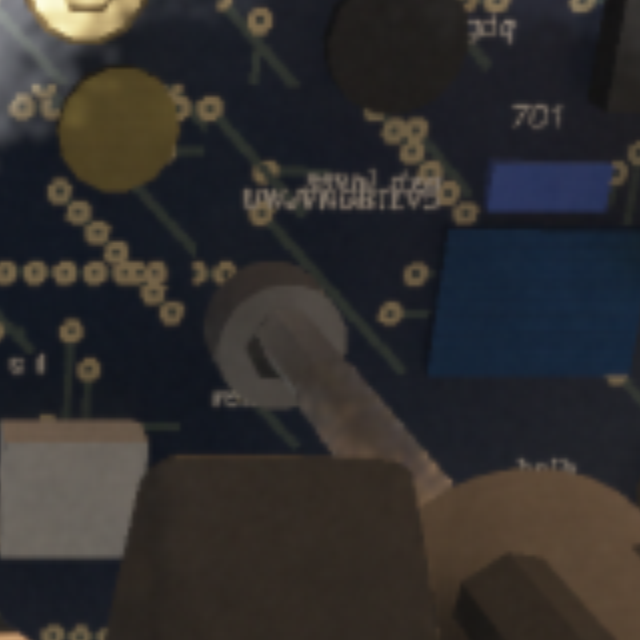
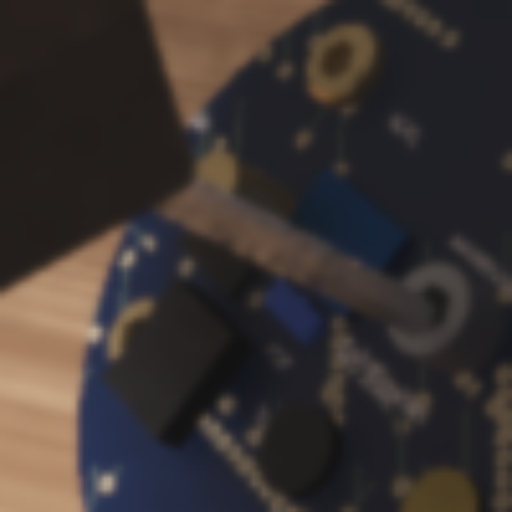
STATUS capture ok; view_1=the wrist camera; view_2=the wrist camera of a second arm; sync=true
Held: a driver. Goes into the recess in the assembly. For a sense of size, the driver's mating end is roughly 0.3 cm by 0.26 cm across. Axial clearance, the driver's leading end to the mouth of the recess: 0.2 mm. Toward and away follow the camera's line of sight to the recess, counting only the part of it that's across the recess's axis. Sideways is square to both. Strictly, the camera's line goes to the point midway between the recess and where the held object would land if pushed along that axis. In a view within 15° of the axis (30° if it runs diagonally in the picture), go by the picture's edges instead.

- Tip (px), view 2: (419, 317)
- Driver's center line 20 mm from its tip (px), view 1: (380, 456)

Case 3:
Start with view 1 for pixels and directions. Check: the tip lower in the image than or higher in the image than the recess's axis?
Higher

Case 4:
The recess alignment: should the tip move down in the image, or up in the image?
Down

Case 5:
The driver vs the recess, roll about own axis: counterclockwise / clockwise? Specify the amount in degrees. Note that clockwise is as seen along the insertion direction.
0°
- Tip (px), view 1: (284, 333)

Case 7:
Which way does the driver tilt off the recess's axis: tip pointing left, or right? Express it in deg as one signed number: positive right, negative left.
0

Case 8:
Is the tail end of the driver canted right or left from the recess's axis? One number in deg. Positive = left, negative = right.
0
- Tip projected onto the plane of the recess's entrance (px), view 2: (420, 318)

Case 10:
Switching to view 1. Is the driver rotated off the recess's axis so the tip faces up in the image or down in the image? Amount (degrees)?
2° down

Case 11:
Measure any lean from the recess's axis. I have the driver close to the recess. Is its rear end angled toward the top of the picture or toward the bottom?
Top
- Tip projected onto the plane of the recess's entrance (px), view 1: (283, 332)
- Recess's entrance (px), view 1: (282, 347)
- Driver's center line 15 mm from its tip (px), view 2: (279, 246)
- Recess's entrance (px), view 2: (427, 308)

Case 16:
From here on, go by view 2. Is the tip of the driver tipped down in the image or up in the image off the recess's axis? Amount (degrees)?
2° up

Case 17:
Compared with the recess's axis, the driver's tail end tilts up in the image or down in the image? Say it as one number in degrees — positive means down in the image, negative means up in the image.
2
